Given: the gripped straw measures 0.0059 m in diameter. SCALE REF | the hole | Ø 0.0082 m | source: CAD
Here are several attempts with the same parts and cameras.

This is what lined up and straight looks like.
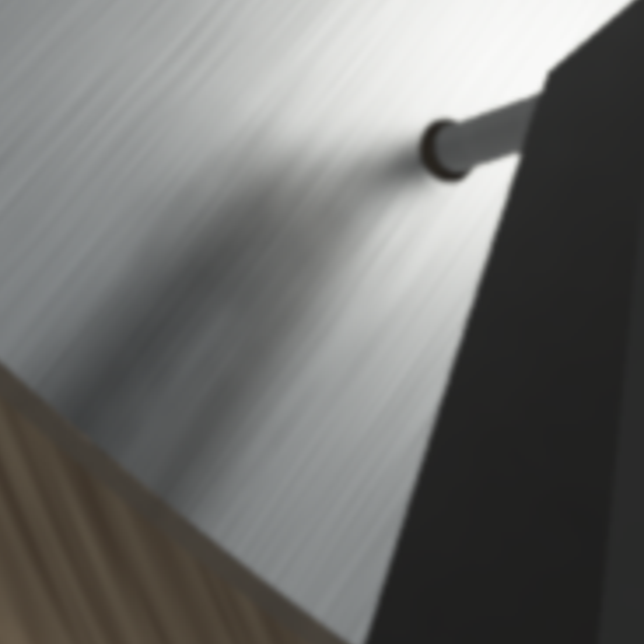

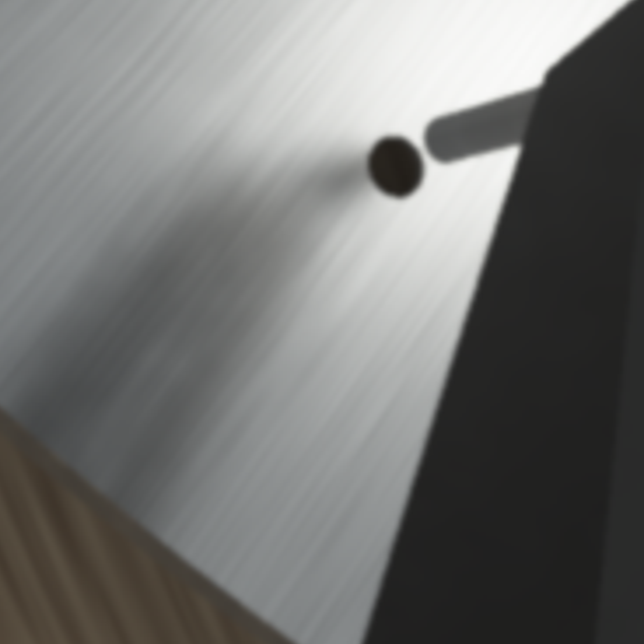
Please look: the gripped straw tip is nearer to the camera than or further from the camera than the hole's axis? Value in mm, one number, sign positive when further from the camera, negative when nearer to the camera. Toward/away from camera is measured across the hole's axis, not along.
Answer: 1.5
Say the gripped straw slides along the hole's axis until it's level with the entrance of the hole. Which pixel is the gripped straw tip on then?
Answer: (403,154)

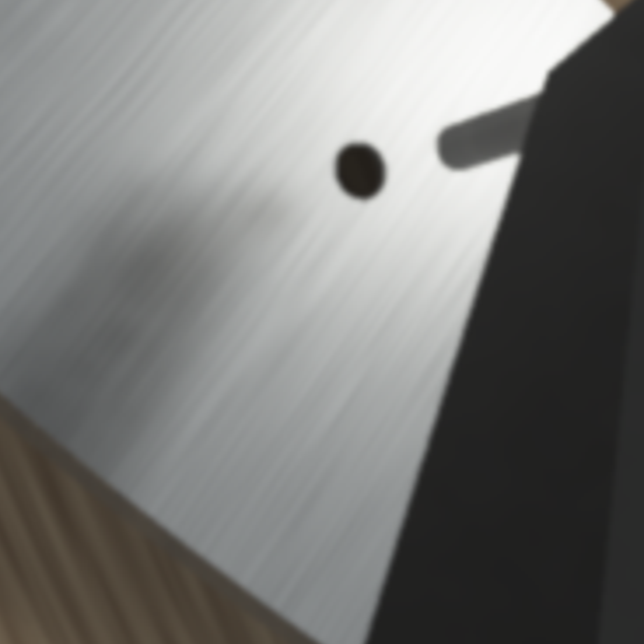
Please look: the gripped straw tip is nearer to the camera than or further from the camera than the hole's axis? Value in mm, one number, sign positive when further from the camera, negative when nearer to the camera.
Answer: -1.4
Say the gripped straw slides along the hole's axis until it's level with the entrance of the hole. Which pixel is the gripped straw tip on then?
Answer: (355,181)

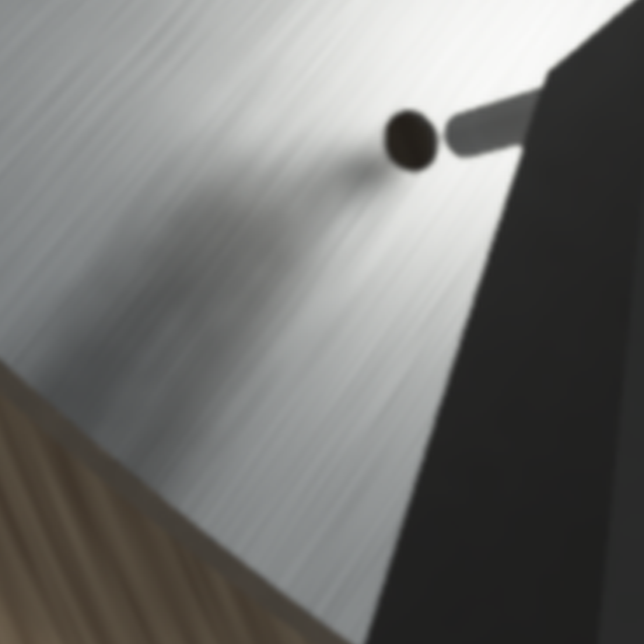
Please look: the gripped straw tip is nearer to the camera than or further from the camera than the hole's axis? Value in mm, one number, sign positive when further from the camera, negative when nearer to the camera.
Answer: 1.4
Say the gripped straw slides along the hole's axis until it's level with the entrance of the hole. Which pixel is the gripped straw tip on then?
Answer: (425,149)
